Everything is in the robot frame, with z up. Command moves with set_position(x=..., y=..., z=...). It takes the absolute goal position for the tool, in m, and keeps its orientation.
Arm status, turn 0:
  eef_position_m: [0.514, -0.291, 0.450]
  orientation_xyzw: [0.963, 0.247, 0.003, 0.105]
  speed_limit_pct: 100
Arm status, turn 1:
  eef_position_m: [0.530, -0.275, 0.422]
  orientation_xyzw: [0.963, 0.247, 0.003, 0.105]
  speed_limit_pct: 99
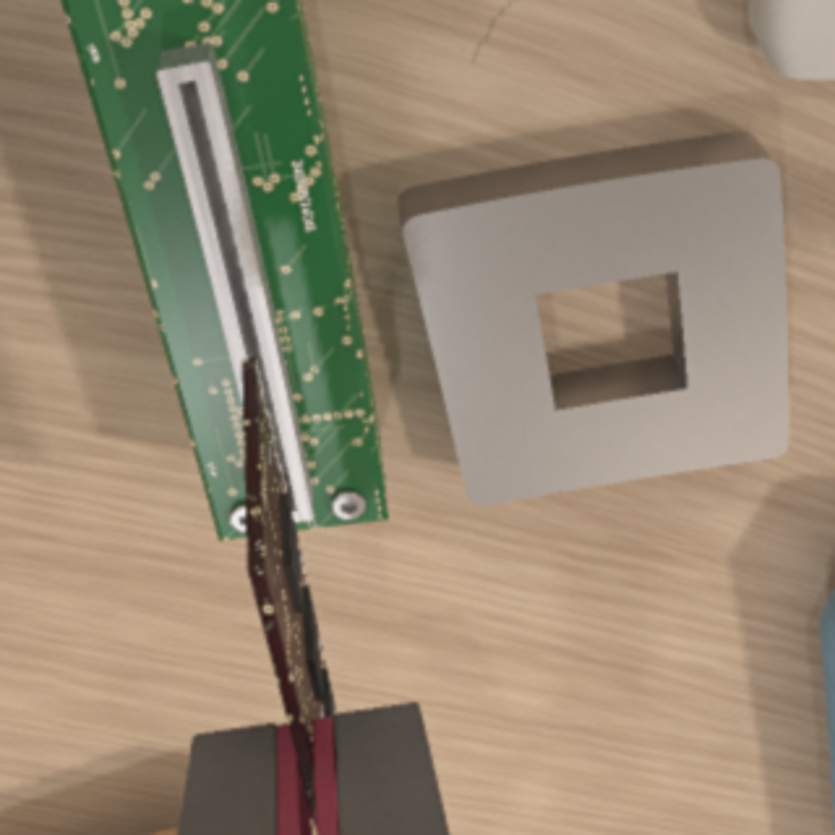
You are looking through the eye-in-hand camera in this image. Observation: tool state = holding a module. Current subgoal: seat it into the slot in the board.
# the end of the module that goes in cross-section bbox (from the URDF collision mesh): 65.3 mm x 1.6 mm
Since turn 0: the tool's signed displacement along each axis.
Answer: [0.016, 0.016, -0.028]
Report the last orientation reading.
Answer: [0.963, 0.247, 0.003, 0.105]
